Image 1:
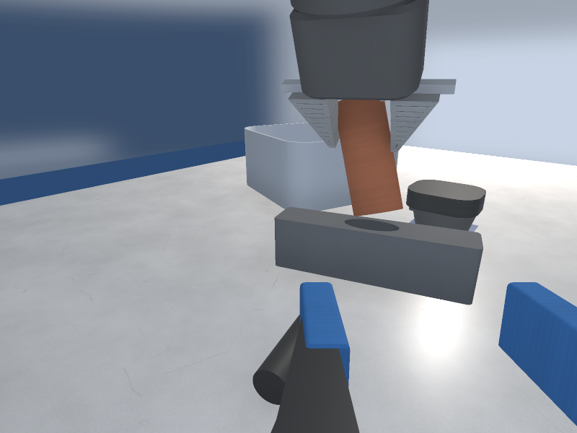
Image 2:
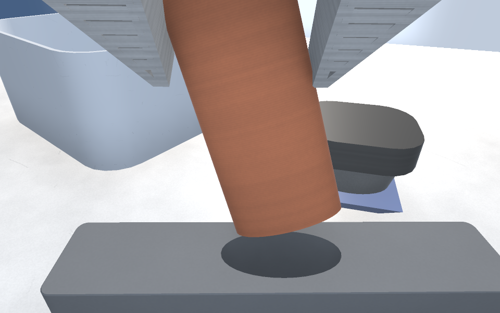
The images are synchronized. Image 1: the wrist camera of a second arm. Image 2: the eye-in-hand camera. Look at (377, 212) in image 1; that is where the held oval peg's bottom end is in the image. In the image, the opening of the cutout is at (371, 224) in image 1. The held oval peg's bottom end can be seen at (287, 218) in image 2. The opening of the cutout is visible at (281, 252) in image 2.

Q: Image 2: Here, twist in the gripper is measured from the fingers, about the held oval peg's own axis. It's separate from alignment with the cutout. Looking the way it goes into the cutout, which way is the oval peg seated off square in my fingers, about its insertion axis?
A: Clockwise

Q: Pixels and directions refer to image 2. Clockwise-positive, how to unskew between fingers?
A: -2°

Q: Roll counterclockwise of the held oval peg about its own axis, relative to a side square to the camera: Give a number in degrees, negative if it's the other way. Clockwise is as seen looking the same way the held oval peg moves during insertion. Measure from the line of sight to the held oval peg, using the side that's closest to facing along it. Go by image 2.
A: -2

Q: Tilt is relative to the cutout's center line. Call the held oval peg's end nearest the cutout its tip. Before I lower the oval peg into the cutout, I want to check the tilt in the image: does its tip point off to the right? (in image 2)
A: Yes

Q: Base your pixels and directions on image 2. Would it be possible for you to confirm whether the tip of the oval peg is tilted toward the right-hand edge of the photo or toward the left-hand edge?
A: It is tilted toward the right-hand edge.

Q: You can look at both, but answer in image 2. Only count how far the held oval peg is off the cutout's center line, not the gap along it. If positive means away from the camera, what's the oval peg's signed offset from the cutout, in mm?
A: +9 mm

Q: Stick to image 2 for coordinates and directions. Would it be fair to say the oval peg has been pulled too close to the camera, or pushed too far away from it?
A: pushed

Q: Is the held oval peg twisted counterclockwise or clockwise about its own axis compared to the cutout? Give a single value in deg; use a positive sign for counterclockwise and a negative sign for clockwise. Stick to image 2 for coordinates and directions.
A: 0

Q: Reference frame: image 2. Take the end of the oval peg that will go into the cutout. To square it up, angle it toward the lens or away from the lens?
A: Away from the lens

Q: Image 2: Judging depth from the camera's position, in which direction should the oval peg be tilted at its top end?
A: Toward the camera's position

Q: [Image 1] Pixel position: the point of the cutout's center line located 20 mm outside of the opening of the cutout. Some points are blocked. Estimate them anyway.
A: (373, 198)

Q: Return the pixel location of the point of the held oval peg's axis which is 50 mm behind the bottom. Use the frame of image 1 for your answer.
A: (366, 145)

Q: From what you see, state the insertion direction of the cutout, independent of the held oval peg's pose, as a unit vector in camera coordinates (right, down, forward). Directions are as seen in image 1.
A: [0.00, 0.94, 0.35]

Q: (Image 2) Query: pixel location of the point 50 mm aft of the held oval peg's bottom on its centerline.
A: (247, 73)

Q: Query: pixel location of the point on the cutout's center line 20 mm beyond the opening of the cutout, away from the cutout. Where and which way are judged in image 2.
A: (285, 205)

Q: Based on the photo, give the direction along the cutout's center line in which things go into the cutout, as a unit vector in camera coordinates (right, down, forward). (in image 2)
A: [-0.01, 0.85, 0.53]

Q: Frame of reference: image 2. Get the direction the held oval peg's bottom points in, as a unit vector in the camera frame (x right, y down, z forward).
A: [0.28, 0.90, 0.33]

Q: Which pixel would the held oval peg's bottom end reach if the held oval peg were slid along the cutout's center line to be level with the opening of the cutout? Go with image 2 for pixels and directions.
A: (286, 233)

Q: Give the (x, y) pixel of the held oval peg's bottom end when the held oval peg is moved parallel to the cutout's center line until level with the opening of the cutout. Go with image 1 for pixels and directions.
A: (377, 221)
